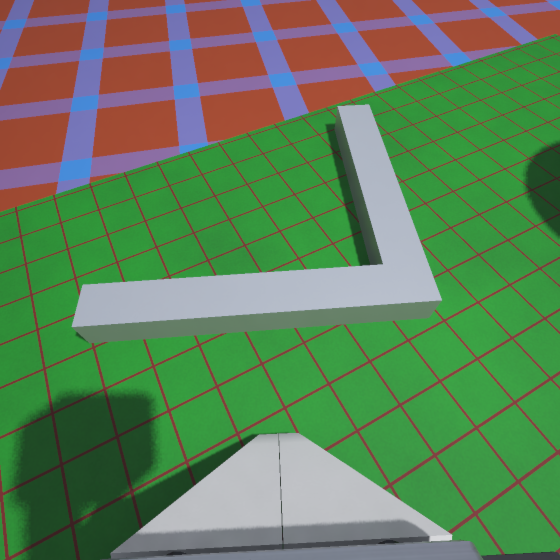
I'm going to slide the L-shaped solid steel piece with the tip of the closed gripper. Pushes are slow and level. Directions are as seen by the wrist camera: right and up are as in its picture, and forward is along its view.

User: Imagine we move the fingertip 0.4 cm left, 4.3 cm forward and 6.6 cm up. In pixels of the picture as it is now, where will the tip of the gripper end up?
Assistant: (269, 234)

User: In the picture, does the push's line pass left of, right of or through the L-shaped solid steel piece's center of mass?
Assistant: Left of it

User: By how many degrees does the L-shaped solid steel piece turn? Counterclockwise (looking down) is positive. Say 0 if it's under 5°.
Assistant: -15

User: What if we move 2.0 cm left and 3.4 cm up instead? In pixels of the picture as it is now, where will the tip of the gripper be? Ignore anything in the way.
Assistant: (211, 323)
